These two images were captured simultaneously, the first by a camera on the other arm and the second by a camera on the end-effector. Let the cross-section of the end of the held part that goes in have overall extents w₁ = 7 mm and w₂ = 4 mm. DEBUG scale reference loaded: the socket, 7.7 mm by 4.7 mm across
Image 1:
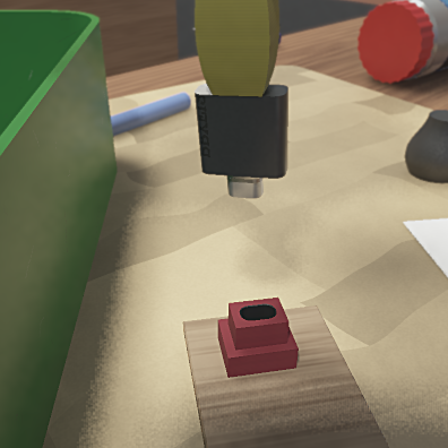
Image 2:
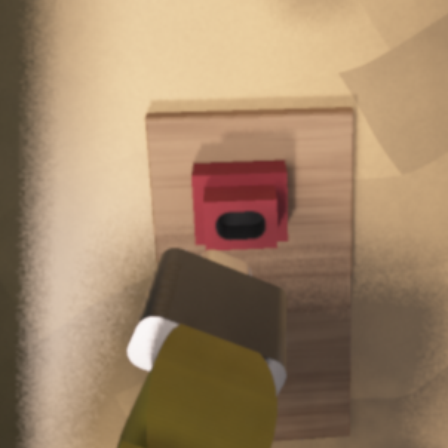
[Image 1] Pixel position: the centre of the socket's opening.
(258,312)

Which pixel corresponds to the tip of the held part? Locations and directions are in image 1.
(245,193)

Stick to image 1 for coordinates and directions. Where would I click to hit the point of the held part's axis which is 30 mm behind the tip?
(238,30)

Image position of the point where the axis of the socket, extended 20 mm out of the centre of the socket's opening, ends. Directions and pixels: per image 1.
(262,232)

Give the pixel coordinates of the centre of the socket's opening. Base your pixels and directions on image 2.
(240,225)

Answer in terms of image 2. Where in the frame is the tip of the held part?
(223,268)

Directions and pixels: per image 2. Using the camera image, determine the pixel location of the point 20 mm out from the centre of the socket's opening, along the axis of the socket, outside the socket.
(241,289)

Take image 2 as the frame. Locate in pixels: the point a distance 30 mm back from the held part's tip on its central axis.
(197,425)

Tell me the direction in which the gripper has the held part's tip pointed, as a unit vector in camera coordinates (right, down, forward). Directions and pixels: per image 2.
[-0.04, -0.35, 0.93]

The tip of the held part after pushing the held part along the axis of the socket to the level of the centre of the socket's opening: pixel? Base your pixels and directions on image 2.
(226,188)

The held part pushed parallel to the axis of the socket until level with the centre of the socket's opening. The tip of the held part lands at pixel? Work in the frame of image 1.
(242,295)

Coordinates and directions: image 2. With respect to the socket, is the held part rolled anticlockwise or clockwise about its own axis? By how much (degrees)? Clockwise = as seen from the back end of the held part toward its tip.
clockwise, 25 degrees

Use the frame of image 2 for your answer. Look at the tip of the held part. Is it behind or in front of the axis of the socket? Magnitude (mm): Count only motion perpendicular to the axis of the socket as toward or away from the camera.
in front, 6 mm

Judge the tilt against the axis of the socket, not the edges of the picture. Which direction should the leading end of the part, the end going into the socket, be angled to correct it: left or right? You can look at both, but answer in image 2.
left

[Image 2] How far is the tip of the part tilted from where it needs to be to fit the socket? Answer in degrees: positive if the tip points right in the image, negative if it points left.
+4°

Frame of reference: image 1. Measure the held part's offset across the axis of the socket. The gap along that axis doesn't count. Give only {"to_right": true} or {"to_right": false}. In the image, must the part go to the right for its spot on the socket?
{"to_right": true}

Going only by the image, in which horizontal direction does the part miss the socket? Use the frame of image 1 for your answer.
Leftward
